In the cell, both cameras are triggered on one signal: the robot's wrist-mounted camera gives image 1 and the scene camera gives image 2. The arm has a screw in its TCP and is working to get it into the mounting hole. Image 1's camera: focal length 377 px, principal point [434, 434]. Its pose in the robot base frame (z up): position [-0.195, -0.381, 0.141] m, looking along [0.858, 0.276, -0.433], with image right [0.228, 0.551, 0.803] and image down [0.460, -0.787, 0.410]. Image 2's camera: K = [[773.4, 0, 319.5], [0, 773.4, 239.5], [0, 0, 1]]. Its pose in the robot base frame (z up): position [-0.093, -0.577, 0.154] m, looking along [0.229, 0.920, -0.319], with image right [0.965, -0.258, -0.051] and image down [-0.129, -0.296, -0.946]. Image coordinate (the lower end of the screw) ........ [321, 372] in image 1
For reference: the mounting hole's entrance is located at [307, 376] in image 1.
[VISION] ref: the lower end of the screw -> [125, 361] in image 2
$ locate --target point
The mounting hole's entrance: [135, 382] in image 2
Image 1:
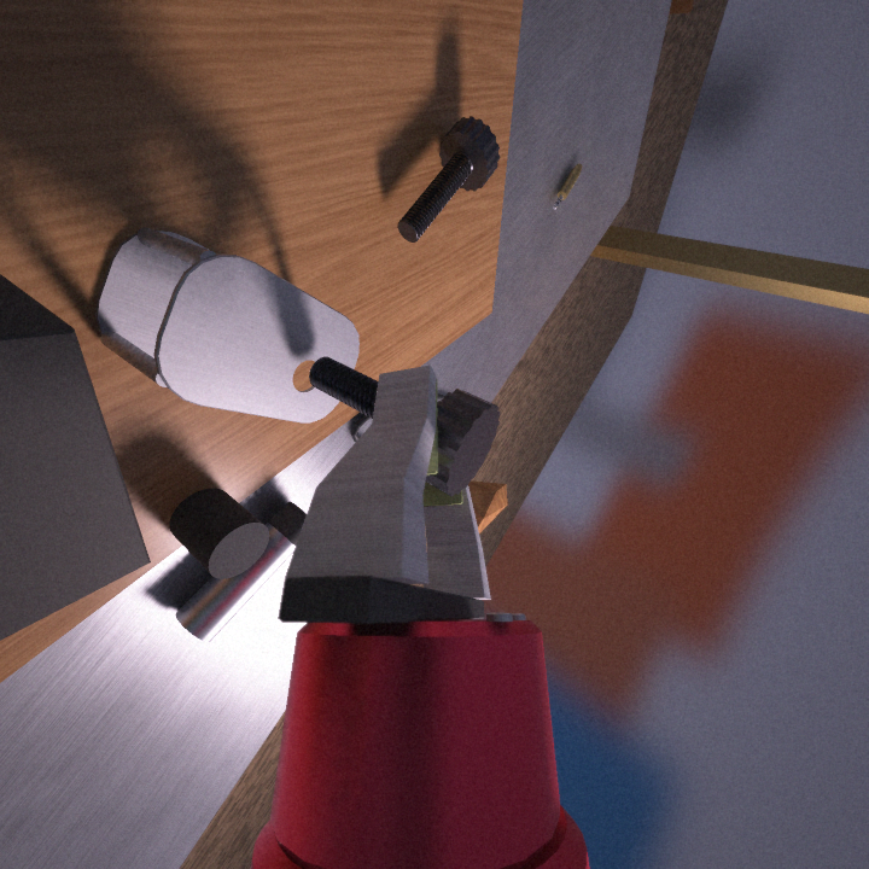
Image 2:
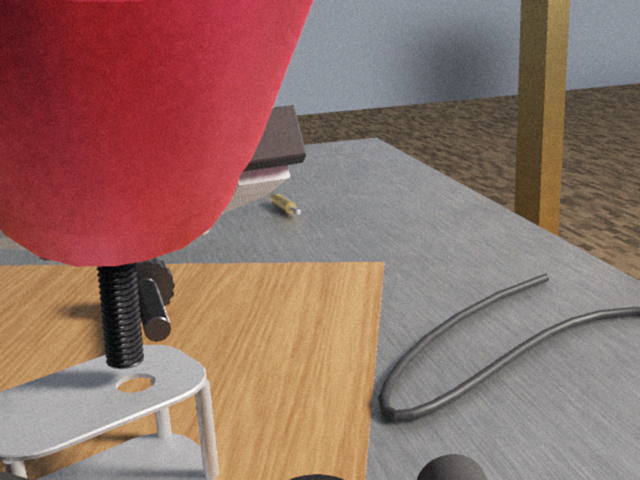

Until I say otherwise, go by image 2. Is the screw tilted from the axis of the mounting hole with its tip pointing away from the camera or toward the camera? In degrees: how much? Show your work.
Tip at [125, 361]
30 mm back along its center line: [116, 271]
If it were straight, that would be at [112, 272]
The difference has a component of 0.1 px away from the camera
At about 1.1 px/mm, that's 0.1 / 1.1 = 0.1 mm
Its tail end leans asin(0.1 / 30) = 0° that way
Final answer: 0°
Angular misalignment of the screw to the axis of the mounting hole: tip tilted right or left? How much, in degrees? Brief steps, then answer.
Tip at [125, 361]
30 mm back along its center line: [116, 271]
If it were straight, that would be at [112, 272]
The difference has a component of 4.6 px right
At about 3.42 px/mm, that's 4.6 / 3.42 = 1.3 mm
Its tail end leans asin(1.3 / 30) = 2° that way, so its tip points left
Final answer: 2° left
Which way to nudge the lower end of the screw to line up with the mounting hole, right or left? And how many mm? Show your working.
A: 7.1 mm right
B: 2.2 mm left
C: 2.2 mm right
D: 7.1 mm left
Tip at [125, 361], mounting hole at [135, 382]
Gap along the axis ≈ 6.4 mm
Pushed straight in, it lands at [128, 379]
Its miss has a component of 7.3 px left
Scale that way ≈ 3.28 px/mm
Offset = 7.3 / 3.28 = 2.2 mm
Final answer: C
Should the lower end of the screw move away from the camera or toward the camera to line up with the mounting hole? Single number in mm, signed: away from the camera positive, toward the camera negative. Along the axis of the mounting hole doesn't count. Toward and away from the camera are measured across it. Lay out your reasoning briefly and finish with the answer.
Image 2: tip at [125, 361], mounting hole at [135, 382]
Image 1: tip at [321, 372], mounting hole at [307, 376]
Let g be the gap along the axis, d the offset away from image 2's camera, and s the offset to the right in image 2
s ≈ -2.2 mm
In image 2 it looks 7.2 mm out along the axis: 0.89 g + 0.46 d = 7.2
In image 1 it looks -3.6 mm across the axis (down is positive): -0.97 d + 0.25 s = -3.6
Solving: g = 6.5 mm, d = 3.1 mm
Final answer: -3.1
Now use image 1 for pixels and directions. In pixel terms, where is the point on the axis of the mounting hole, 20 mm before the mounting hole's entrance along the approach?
[346, 396]
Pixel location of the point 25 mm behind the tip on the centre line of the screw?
[375, 400]
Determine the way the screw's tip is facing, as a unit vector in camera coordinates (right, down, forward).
[-0.82, -0.43, 0.39]
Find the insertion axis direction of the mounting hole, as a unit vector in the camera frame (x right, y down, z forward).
[-0.80, -0.41, 0.43]
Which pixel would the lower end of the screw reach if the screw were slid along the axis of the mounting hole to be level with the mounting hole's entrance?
[309, 366]
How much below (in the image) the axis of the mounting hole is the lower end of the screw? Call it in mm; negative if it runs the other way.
-3.7
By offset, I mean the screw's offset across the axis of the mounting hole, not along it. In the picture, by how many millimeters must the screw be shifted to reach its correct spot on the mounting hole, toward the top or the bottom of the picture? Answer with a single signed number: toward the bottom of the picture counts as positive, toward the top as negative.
+3.7 mm
